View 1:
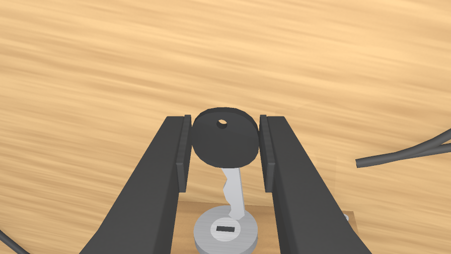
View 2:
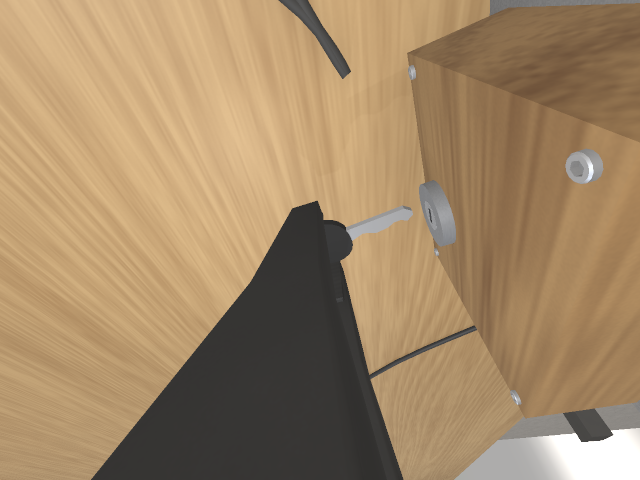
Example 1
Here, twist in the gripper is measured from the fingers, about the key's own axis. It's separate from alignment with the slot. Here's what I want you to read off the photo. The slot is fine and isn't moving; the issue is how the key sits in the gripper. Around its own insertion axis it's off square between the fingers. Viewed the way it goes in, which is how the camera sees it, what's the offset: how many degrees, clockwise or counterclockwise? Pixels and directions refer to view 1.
8.9 degrees clockwise

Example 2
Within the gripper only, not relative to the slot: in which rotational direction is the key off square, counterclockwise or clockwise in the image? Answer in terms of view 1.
Clockwise

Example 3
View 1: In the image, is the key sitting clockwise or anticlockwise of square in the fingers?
clockwise

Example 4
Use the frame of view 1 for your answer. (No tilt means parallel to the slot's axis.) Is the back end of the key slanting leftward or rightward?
It slants leftward.

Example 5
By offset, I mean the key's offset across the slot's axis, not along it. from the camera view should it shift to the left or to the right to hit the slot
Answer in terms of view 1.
to the left

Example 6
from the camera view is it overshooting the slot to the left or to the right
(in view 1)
to the right

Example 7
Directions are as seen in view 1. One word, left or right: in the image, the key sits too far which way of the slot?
right
